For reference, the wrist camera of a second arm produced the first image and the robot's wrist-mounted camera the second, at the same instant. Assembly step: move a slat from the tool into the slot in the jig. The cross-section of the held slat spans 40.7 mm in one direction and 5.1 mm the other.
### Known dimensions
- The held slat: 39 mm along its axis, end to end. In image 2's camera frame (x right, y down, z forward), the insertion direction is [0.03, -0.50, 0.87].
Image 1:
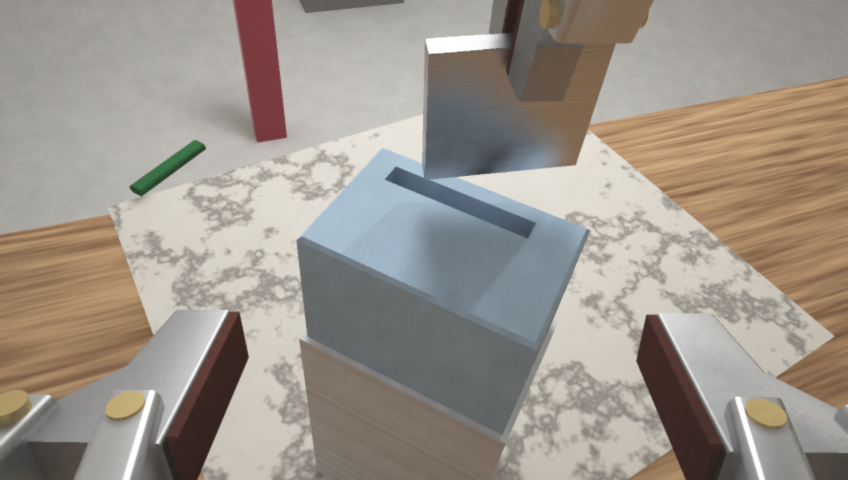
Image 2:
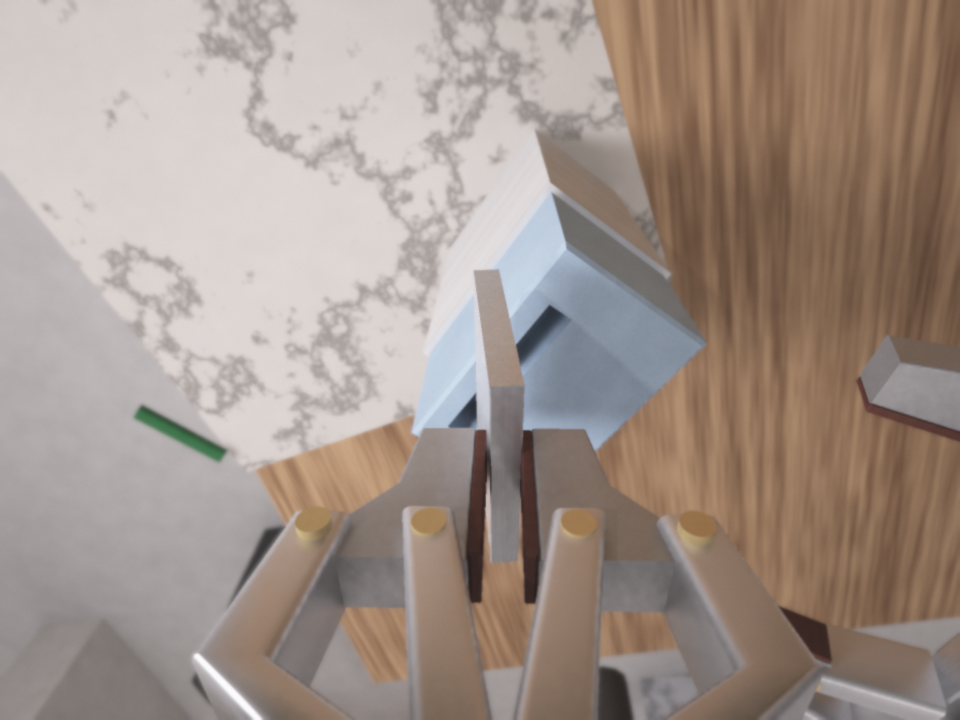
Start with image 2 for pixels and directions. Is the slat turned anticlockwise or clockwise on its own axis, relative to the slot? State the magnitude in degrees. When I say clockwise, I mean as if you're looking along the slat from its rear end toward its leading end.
Anticlockwise, 36°
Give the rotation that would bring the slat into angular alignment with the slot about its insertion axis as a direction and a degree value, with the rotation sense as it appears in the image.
clockwise 36 deg
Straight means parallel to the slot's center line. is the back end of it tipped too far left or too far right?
right
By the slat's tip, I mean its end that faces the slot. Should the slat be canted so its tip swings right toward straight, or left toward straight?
Right
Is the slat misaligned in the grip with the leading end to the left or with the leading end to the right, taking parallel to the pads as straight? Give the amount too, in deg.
Left, 6°
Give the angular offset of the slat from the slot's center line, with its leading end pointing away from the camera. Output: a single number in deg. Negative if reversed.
-4
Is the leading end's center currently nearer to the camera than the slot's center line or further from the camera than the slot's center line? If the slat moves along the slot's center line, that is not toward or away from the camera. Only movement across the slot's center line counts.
Nearer
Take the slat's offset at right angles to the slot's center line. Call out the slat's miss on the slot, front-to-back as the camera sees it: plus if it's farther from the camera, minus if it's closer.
-10.7 mm
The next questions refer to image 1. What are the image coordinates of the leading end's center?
[499, 166]
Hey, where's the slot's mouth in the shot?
[458, 200]
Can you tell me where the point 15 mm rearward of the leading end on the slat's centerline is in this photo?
[506, 124]
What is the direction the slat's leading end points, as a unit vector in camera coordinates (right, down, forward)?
[-0.02, 0.58, 0.81]
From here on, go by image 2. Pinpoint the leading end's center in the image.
[487, 353]
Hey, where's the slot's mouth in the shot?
[506, 376]
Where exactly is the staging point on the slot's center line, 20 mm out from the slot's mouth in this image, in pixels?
[506, 425]
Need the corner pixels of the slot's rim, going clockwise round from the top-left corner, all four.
[549, 304], [572, 319], [468, 438], [447, 426]
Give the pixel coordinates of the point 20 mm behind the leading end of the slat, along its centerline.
[495, 411]
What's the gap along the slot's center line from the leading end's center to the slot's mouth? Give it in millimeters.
8.0 mm
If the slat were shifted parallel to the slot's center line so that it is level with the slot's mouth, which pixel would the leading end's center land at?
[488, 336]
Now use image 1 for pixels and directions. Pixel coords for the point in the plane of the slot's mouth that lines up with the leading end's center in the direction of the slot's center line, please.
[494, 188]
